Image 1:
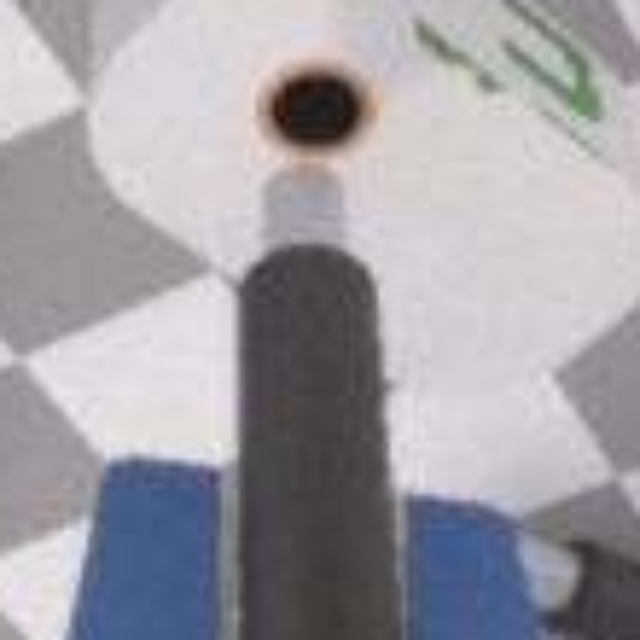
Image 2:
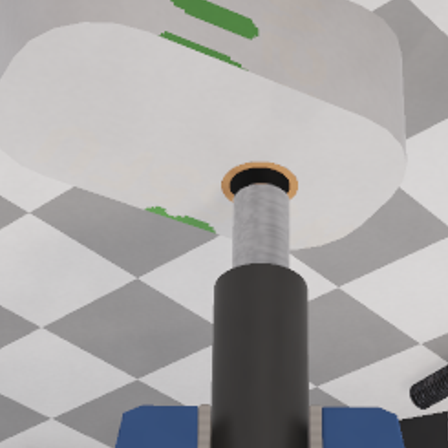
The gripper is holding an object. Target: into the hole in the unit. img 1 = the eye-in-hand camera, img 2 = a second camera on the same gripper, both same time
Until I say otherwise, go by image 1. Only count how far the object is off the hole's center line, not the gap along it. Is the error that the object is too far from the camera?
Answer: Yes
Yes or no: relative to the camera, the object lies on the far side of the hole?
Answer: Yes
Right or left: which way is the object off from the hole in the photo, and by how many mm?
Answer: Left, 1.0 mm
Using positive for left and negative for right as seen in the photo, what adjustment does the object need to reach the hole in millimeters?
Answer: -1.0 mm
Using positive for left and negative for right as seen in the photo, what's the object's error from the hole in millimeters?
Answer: +1.0 mm
